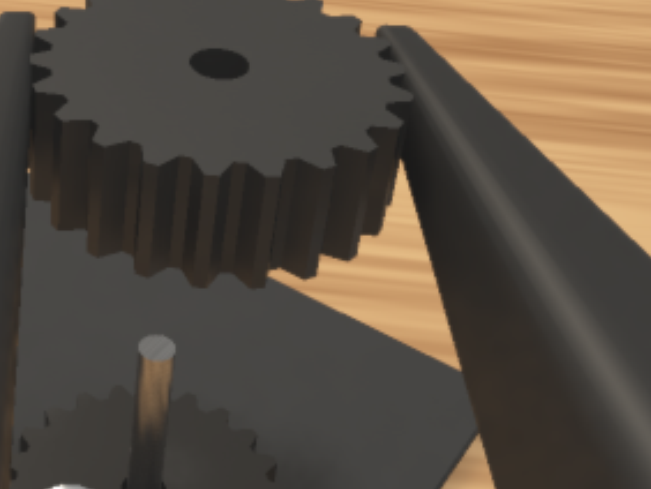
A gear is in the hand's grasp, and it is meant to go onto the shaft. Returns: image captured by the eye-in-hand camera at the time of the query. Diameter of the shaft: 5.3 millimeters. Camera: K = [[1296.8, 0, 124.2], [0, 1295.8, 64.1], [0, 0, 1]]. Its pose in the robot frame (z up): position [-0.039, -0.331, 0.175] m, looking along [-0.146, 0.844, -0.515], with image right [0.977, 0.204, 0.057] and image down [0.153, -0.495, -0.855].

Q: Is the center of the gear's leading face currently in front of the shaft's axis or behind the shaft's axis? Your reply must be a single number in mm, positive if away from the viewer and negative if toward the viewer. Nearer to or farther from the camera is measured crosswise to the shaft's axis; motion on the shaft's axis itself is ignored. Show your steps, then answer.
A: Lower end at [207, 168], shaft at [157, 348]
Gap along the axis ≈ 37.0 mm
Pushed straight on, it lands at [183, 388]
Its miss has a component of 37.5 px toward the viewer
Scale that way ≈ 5.13 px/mm
Offset = 37.5 / 5.13 = 7.3 mm
So: -7.3

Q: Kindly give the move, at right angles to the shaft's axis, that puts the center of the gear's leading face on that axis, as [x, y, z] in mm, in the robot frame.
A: [-4.9, 6.9, 0.0]

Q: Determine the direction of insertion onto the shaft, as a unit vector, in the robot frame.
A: [0.00, 0.00, -1.00]

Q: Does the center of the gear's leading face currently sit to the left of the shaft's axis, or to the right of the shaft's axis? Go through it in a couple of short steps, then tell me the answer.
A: Lower end at [207, 168], shaft at [157, 348]
Gap along the axis ≈ 37.0 mm
Pushed straight on, it lands at [183, 388]
Its miss has a component of 30.3 px to the right
Scale that way ≈ 7.21 px/mm
Offset = 30.3 / 7.21 = 4.2 mm
So: Right

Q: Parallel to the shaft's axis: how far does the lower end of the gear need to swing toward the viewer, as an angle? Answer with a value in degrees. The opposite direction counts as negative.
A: 0

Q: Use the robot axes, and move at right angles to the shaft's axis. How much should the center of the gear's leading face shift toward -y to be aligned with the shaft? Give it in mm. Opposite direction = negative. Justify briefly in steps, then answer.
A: Move to the right ≈ -4.2 mm, along [0.99, 0.10, 0.00]
Move away from the viewer ≈ 7.3 mm, along [-0.10, 0.99, 0.00]
y: -4.2 × 0.1 + 7.3 × 0.99 = 6.8 mm
So: -6.8

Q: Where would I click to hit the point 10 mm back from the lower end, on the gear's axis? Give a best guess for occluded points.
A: [215, 99]

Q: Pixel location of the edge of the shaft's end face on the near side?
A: [155, 361]

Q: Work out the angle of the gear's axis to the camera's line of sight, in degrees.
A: 55

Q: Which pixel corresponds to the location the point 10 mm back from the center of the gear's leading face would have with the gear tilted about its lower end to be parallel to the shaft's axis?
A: [215, 99]

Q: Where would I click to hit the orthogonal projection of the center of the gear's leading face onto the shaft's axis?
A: [177, 131]
